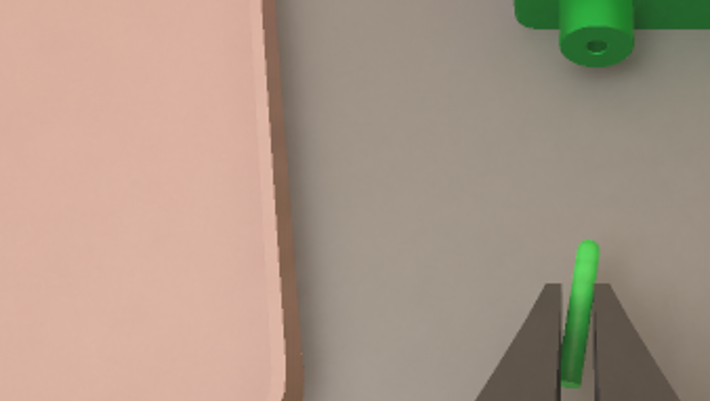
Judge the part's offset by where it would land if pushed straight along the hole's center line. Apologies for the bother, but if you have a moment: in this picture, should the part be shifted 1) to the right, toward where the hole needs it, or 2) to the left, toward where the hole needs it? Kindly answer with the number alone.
1
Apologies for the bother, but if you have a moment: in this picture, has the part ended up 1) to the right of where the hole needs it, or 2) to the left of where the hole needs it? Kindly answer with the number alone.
2
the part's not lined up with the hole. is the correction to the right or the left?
to the right
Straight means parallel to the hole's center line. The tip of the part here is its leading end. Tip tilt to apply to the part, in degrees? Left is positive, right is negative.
+8.1°
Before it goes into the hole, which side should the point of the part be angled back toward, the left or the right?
It should be angled back toward the left.
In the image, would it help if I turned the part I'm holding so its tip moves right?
No
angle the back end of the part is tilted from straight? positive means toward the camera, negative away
+3.3°
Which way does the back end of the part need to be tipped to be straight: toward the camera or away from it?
The back end needs to be tipped away from the camera.
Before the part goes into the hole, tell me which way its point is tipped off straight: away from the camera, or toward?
Away
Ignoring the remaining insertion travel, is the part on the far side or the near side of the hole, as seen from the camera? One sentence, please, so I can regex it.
It is on the near side.
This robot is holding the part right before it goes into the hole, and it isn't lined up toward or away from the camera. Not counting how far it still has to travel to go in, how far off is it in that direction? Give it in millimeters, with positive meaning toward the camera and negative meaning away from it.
+2 mm
